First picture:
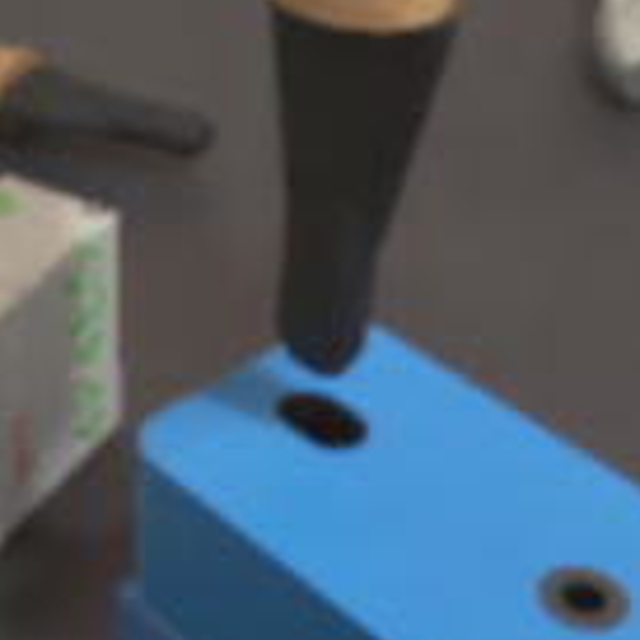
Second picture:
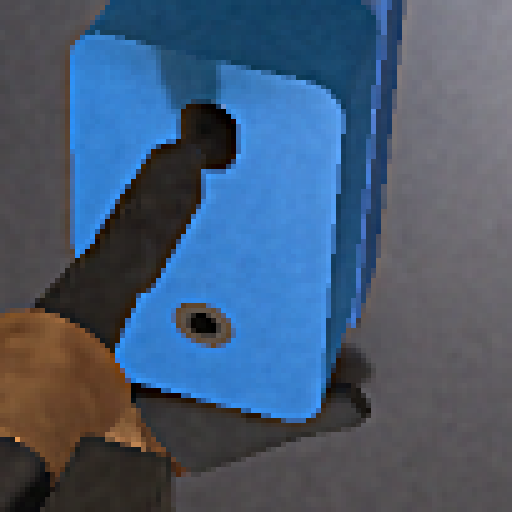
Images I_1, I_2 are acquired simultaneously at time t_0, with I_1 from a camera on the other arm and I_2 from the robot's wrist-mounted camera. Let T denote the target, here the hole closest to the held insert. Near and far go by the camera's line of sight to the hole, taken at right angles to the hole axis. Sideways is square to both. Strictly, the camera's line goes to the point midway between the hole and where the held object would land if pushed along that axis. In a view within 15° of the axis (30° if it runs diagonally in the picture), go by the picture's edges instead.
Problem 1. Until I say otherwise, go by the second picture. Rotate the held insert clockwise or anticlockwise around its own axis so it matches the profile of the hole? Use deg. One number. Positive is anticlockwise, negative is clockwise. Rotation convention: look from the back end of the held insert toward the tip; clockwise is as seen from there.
0
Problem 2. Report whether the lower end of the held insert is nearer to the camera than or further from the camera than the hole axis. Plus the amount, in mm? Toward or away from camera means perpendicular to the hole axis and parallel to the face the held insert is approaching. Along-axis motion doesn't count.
0.7 mm nearer
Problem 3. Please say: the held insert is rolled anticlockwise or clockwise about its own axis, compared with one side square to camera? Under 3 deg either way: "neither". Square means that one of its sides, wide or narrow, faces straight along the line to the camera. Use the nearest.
anticlockwise
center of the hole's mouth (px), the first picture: (321, 419)
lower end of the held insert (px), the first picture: (318, 358)
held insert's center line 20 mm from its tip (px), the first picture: (336, 183)
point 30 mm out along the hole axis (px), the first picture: (351, 162)
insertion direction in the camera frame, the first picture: [0.01, 0.75, 0.66]
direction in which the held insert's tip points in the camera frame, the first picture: [0.01, 0.75, 0.66]
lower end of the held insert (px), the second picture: (184, 163)
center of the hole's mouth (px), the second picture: (208, 136)
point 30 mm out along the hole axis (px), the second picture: (121, 284)
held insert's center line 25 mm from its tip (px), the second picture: (106, 291)
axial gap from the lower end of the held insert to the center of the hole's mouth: 7.6 mm
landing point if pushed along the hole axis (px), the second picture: (203, 129)
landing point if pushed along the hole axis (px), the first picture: (311, 417)
